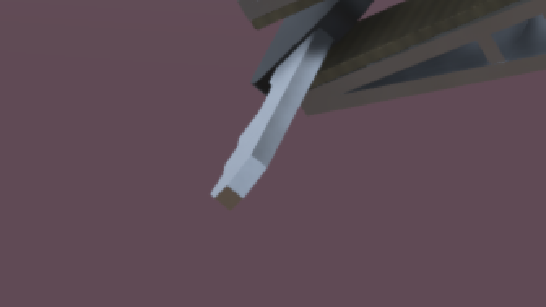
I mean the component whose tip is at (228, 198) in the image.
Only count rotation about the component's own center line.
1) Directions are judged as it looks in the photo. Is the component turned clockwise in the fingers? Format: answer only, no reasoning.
No

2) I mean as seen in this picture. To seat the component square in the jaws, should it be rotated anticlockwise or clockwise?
Clockwise

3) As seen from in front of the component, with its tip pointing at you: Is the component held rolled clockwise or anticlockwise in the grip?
Anticlockwise
